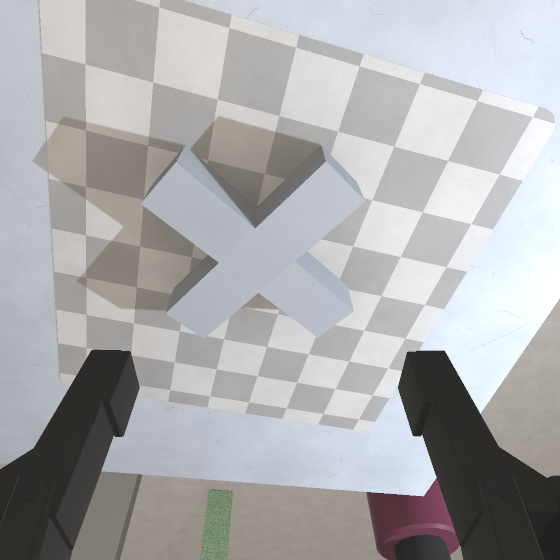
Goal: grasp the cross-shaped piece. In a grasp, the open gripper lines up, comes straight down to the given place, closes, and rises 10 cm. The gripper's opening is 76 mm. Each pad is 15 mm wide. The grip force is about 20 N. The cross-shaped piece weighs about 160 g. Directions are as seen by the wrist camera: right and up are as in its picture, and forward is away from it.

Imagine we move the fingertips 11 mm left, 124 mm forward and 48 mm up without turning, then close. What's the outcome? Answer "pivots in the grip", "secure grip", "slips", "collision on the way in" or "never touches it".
secure grip

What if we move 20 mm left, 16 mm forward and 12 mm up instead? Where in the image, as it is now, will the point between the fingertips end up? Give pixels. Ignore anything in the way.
(210, 322)

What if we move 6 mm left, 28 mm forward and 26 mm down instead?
(255, 426)

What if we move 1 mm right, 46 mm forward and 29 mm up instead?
(275, 272)

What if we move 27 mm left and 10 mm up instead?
(175, 335)
